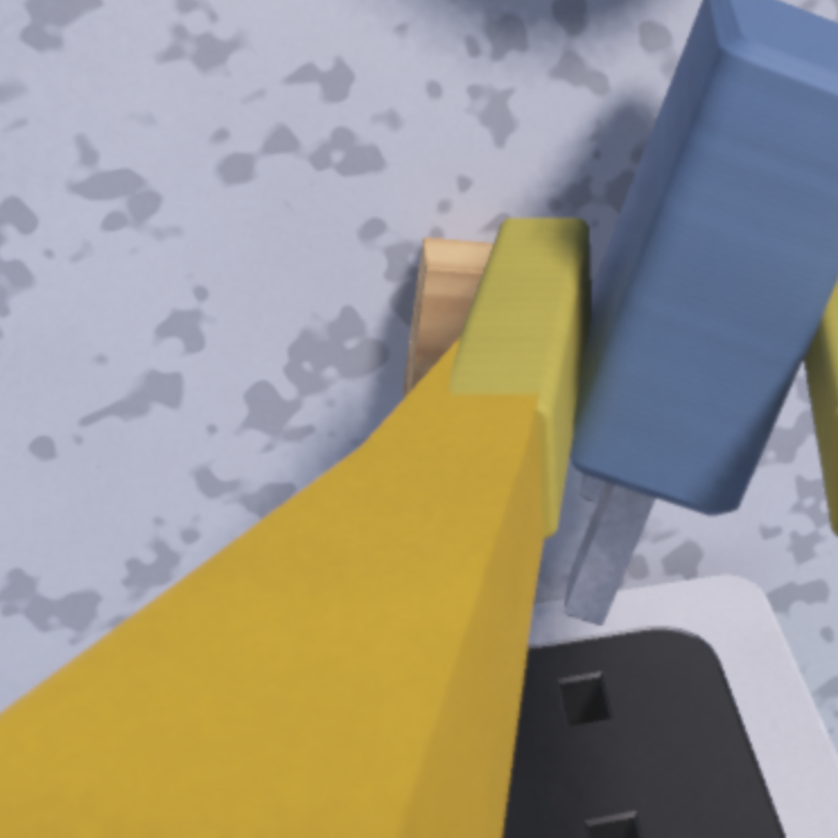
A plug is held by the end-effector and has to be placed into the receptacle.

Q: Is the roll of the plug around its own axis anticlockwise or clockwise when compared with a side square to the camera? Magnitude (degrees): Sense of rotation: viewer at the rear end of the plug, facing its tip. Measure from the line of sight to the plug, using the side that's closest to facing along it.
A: anticlockwise, 8°

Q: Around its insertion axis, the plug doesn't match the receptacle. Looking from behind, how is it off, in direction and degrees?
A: Clockwise by 14°

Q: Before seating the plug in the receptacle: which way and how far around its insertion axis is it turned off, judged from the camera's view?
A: clockwise 14°

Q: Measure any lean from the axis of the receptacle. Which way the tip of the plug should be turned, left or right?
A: It should be turned to the right.

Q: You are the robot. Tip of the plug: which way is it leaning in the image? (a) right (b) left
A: b

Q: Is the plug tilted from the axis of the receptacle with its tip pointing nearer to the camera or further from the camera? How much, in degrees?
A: nearer, 3°

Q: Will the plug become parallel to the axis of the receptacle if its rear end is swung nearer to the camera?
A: yes
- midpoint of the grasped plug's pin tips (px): (590, 543)
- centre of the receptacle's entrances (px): (599, 767)
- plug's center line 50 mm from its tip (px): (767, 107)
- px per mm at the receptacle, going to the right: 8.9
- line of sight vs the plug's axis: 60°
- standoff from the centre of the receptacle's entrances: 30 mm
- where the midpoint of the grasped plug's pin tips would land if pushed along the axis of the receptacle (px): (597, 767)
